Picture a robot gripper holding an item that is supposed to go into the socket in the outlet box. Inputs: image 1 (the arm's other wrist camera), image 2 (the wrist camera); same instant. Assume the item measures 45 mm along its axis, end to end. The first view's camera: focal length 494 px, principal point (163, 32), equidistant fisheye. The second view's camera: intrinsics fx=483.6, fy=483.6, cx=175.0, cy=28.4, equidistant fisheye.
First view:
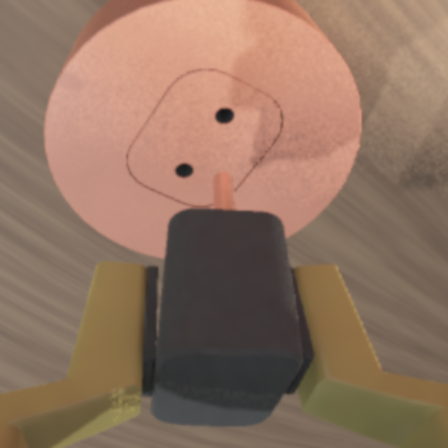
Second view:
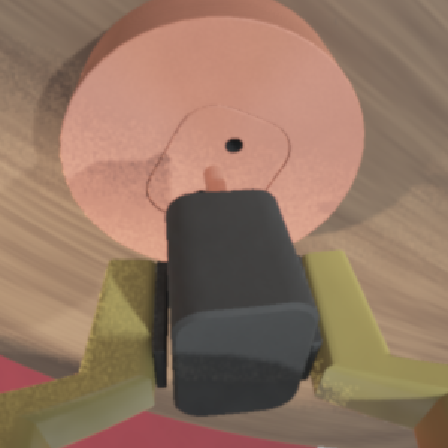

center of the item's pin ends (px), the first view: (217, 209)
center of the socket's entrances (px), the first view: (203, 144)
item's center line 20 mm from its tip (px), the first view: (219, 280)
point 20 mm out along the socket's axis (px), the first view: (209, 195)
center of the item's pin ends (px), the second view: (212, 206)
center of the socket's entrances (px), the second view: (217, 172)
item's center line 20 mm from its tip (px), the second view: (223, 266)
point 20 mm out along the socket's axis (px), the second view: (222, 223)
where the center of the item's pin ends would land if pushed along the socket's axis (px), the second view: (208, 157)
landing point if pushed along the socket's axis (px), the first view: (211, 160)

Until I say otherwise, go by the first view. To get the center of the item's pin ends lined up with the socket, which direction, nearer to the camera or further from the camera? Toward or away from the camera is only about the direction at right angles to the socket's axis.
nearer

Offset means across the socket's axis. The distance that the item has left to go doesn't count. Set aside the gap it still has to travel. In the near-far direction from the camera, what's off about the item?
It's too far from the camera.

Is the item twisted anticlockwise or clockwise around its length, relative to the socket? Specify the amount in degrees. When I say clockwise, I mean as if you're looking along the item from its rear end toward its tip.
anticlockwise, 26°

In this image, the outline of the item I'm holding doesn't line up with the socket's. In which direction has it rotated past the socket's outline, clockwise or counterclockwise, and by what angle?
Counterclockwise, 26°.

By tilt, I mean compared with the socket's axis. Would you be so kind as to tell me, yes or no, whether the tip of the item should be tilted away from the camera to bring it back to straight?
Yes

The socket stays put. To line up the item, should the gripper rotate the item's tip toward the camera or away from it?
Rotate the tip 3° away from the camera.
